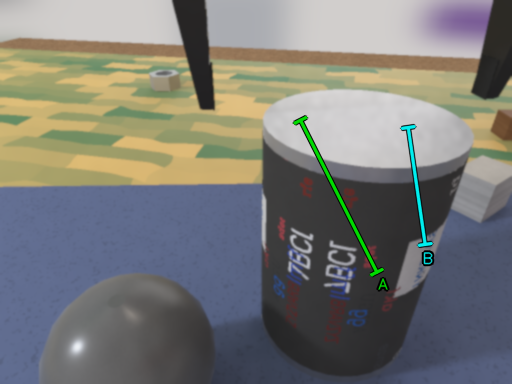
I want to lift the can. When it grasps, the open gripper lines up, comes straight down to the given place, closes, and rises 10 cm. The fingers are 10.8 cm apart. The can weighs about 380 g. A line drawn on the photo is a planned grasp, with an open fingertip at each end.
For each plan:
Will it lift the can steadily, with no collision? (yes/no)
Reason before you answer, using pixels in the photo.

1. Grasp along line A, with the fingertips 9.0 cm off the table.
Open fingertips: (300, 120) and (376, 272)
Way in: clear.
The fingers overlap it by 2.0 cm from their tips.
Width at the pads: 7.1 cm
Once gripped, the pads press on it about 15° from head-on.
Weight: about 380 g
Center of mass: (343, 234), 1.3 cm horizontally from the middle of where it's gripped
The pads can hold that.
Answer: yes
